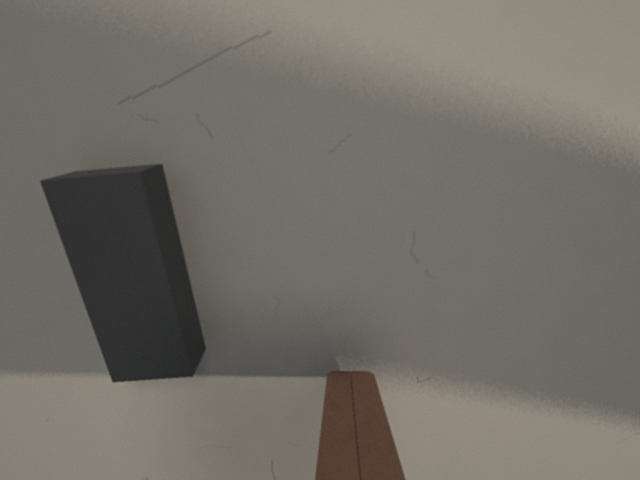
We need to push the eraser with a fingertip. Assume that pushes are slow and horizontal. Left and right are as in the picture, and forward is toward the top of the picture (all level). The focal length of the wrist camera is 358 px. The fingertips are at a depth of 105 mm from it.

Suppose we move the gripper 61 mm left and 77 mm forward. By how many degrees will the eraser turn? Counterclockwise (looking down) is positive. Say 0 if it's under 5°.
21

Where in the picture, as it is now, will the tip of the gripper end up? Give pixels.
(76, 94)

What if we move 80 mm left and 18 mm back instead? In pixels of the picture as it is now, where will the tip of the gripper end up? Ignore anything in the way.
(86, 426)
